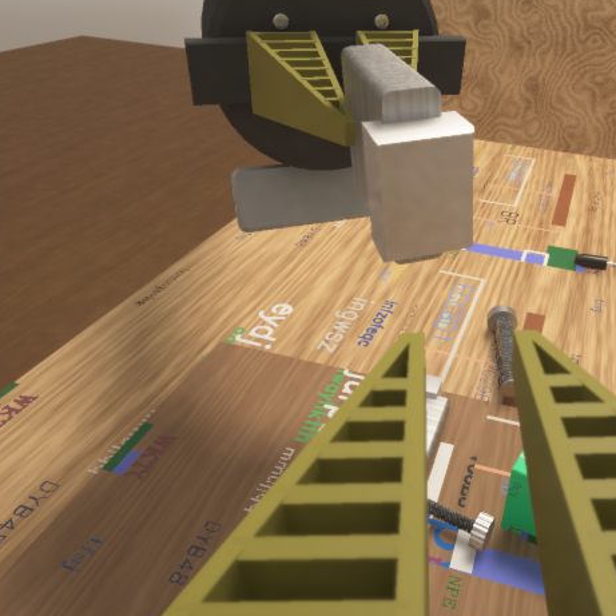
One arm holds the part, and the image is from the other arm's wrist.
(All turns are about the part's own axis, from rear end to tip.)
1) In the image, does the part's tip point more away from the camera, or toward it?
Toward

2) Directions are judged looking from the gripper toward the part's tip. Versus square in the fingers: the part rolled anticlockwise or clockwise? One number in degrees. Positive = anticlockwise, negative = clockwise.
-5
